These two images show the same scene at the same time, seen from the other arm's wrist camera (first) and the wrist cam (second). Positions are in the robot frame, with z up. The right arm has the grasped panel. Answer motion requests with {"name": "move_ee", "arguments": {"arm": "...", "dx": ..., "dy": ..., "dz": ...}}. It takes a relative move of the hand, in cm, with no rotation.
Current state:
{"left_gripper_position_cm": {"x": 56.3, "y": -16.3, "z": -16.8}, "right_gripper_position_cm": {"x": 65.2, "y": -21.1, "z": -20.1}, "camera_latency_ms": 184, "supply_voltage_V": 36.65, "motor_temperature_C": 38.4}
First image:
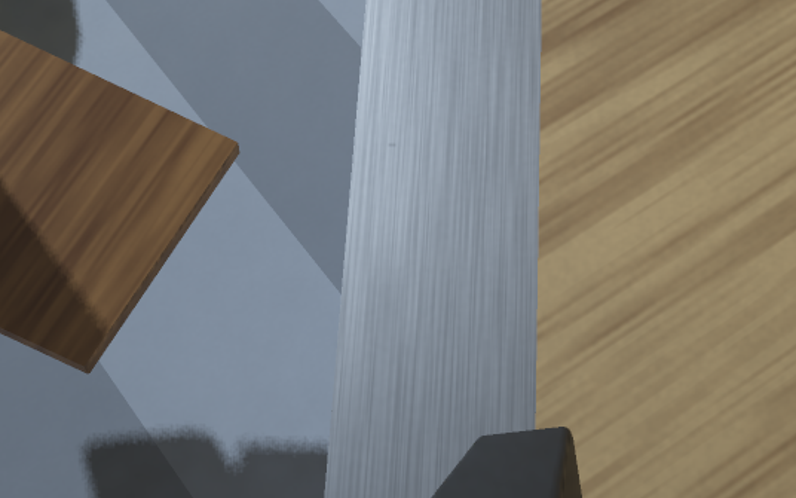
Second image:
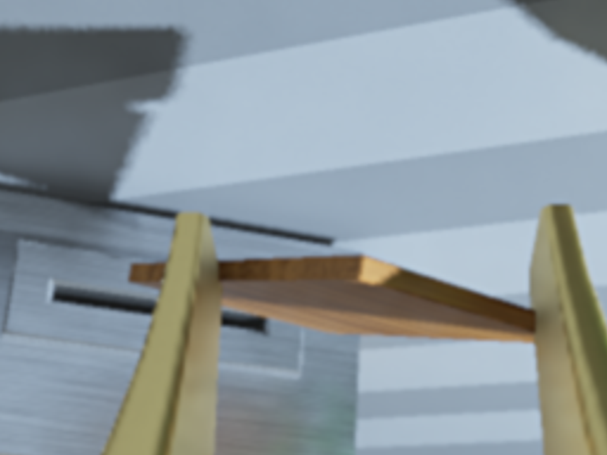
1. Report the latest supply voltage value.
36.65 V
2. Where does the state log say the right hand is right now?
{"x": 65.2, "y": -21.1, "z": -20.1}
